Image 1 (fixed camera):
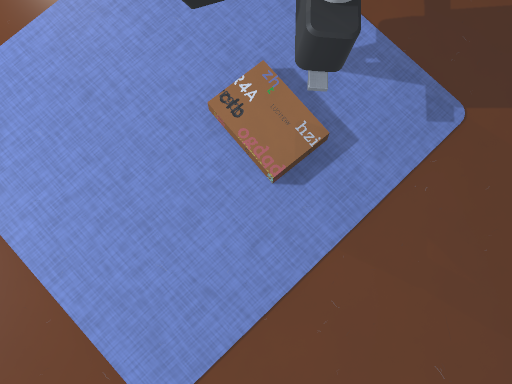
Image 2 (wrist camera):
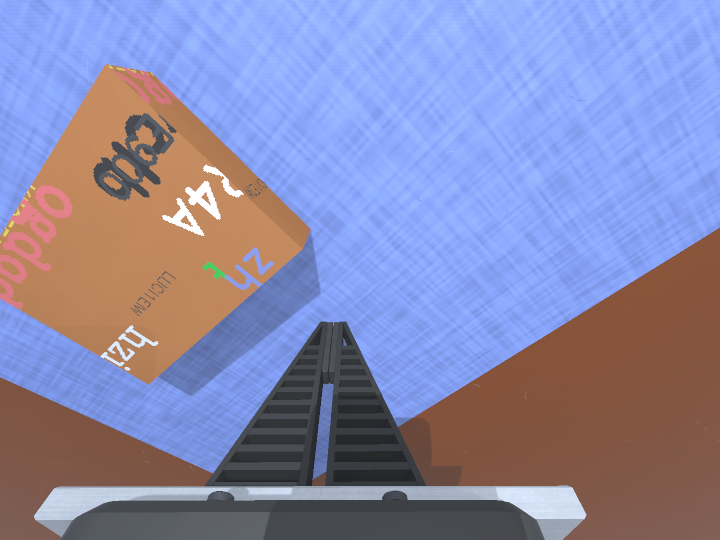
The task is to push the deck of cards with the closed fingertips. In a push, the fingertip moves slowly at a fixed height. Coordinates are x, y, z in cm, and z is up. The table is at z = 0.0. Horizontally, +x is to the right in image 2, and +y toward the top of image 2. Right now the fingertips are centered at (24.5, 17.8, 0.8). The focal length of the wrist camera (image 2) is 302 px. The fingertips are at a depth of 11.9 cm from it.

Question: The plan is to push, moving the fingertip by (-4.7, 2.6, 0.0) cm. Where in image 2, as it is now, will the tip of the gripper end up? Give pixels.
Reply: (197, 270)

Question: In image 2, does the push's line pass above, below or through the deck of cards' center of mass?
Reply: Through it

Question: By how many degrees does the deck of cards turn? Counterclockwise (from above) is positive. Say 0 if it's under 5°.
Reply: 0
